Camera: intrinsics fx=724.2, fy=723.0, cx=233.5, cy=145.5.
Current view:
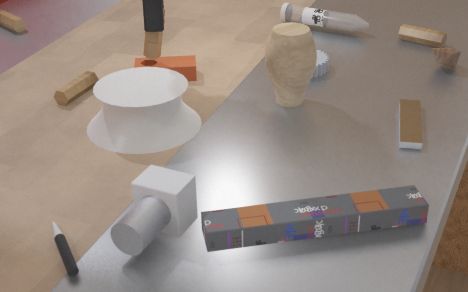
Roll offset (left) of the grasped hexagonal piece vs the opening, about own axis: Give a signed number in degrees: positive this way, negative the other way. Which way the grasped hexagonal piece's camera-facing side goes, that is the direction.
0
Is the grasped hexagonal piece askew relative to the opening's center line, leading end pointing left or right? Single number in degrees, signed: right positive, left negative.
-9
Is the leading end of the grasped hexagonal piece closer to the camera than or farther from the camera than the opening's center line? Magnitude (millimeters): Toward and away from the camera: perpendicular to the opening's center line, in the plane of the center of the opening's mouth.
Can't tell exactly from this view: probably between 4.0 mm closer and 6.0 mm farther. I'd look again from closer, or from another side.
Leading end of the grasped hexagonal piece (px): [151, 55]
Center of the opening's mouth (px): [149, 62]
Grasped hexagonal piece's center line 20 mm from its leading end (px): [153, 35]
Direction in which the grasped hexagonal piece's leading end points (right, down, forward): [-0.14, 0.83, 0.53]
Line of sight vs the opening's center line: 67 degrees
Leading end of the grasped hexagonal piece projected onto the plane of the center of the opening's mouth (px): [152, 63]
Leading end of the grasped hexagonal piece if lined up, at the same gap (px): [148, 54]
